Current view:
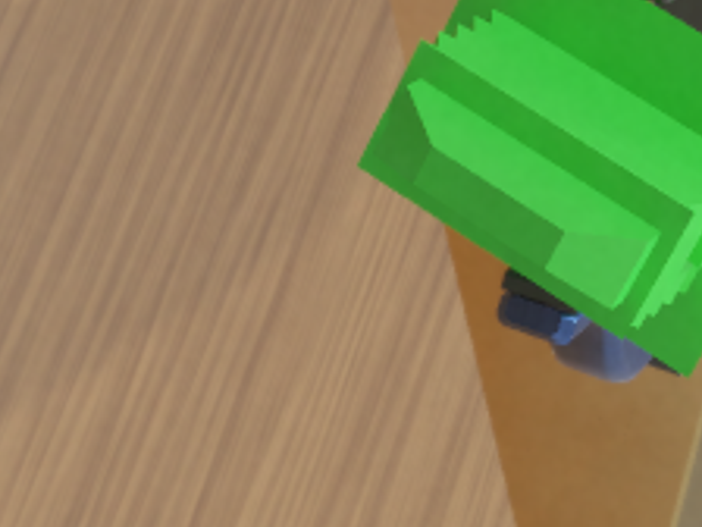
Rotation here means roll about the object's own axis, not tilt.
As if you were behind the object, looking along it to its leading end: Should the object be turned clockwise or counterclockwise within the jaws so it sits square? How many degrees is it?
clockwise, 13 degrees
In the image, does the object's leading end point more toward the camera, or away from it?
toward
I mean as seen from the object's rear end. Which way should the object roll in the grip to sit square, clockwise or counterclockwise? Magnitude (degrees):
clockwise, 13 degrees
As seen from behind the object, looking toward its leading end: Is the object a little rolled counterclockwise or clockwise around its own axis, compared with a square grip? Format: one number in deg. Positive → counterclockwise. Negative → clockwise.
+13
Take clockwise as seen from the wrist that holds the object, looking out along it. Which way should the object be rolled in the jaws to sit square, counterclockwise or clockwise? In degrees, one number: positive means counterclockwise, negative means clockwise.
-13
